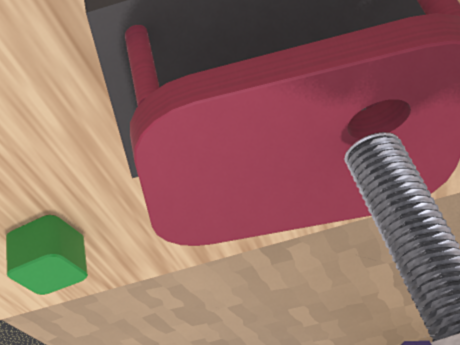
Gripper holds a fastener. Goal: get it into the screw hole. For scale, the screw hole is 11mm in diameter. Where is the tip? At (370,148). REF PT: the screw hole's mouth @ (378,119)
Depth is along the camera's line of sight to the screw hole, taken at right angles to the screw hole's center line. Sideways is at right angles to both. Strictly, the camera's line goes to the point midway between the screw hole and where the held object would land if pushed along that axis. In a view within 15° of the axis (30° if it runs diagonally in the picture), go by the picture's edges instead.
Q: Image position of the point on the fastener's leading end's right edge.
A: (397,137)
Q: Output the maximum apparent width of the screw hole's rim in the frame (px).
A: 67
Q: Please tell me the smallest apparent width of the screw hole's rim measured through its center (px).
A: 33
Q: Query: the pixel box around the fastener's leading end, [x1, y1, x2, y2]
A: [344, 131, 398, 165]
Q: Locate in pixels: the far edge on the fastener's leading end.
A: (376,161)
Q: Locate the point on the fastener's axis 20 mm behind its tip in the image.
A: (413,230)
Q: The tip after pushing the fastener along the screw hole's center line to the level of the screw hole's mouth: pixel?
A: (363,133)
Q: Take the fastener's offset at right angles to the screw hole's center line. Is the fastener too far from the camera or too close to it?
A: Too far from the camera, by 2 mm.
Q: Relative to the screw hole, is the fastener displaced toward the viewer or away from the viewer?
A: Away from the viewer
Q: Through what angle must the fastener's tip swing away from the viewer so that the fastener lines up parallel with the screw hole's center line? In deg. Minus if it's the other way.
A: -1
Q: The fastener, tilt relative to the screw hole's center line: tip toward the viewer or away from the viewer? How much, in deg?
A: 1° away
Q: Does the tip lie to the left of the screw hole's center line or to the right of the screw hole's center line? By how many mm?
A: 3 mm left
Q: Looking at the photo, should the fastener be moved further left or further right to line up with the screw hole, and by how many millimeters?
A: Further right, 3 mm
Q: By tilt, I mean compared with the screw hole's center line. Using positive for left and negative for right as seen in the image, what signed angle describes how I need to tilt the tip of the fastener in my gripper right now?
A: -2°
